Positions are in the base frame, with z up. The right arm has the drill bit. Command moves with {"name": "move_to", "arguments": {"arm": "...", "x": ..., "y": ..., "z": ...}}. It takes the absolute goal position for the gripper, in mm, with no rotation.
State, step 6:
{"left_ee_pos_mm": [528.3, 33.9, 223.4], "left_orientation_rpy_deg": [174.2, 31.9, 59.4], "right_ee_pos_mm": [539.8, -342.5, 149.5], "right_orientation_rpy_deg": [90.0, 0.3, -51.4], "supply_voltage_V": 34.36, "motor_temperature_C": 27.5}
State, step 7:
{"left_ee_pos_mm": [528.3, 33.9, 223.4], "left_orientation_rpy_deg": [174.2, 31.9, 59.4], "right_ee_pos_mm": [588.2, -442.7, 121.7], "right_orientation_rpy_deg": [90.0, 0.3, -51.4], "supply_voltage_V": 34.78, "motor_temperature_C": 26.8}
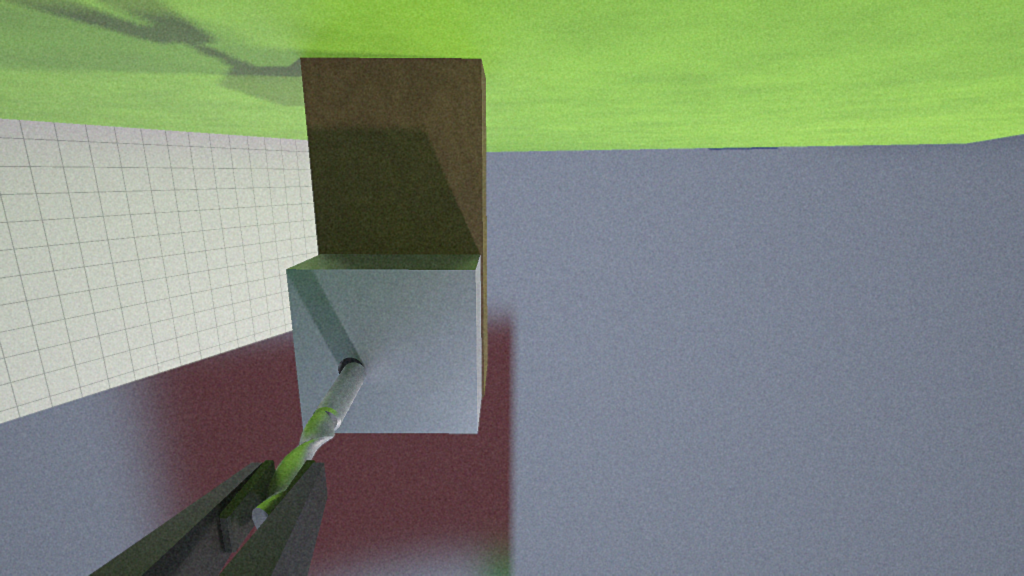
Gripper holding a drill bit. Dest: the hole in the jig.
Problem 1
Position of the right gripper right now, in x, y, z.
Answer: [588.2, -442.7, 121.7]
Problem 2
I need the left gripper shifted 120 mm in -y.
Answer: {"name": "move_to", "arguments": {"arm": "left", "x": 528.3, "y": -86.1, "z": 223.4}}
